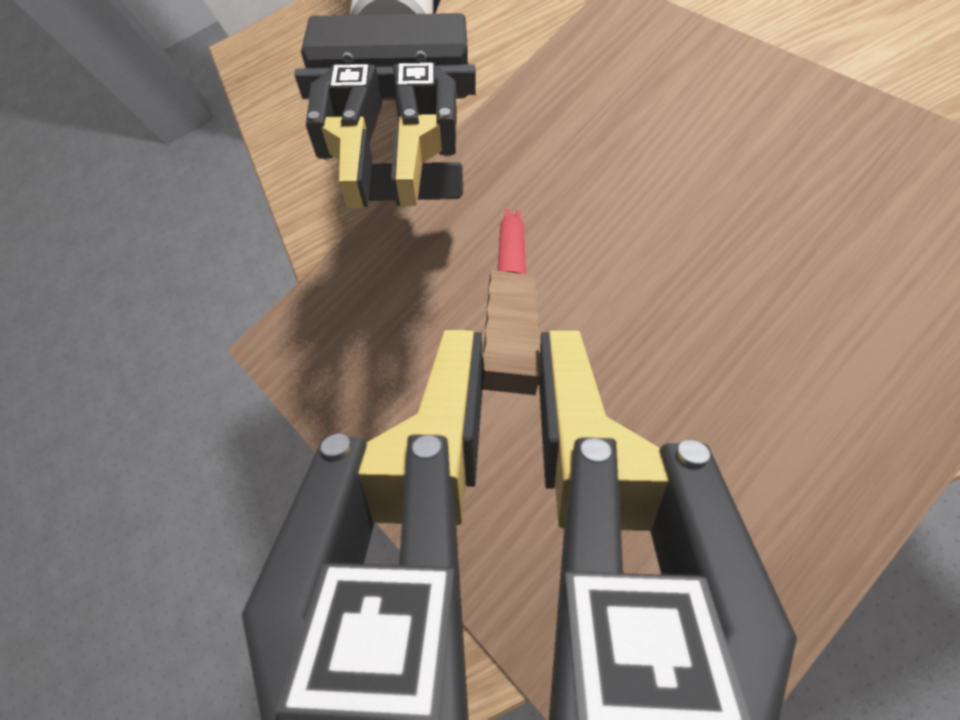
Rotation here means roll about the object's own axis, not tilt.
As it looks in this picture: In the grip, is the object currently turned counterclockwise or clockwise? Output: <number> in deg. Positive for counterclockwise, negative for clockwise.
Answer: -7
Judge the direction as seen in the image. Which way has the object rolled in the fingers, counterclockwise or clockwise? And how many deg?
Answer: 7° clockwise
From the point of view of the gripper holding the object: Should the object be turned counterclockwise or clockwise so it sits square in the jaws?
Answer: counterclockwise
